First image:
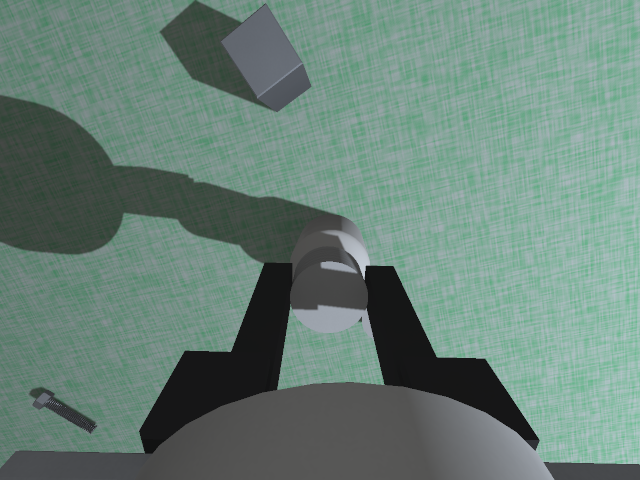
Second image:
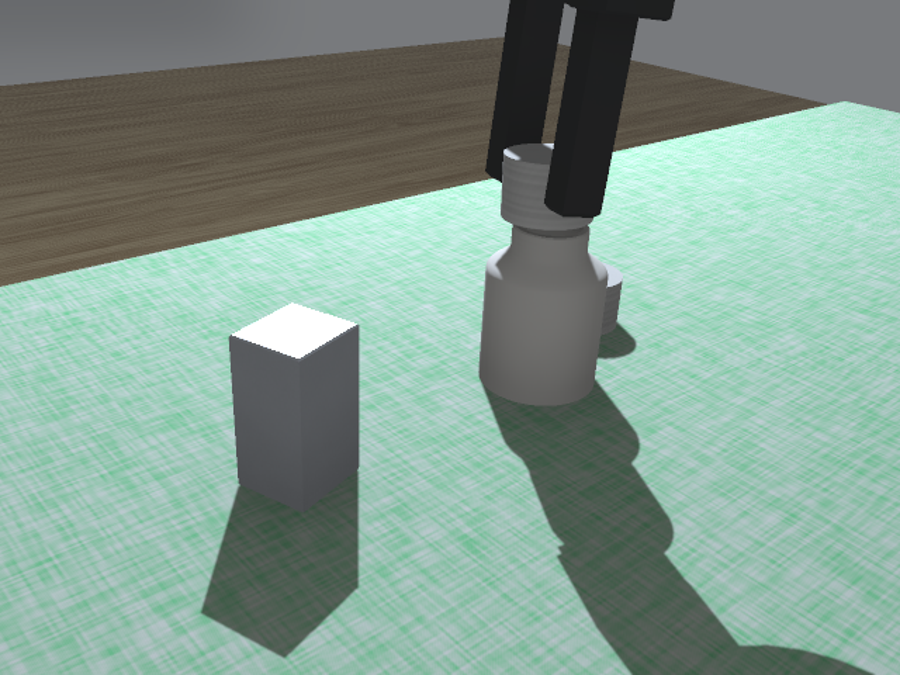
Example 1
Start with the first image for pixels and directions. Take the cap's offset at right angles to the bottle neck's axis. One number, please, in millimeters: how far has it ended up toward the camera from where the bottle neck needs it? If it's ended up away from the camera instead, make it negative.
+2.8 mm
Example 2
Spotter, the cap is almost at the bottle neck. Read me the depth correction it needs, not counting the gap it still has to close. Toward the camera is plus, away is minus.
-2.8 mm
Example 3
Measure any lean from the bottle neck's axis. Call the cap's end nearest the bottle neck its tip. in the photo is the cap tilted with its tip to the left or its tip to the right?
left
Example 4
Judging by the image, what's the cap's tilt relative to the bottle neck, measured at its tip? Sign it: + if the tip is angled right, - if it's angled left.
-3°
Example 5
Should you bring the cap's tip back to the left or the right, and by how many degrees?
The right, 3°
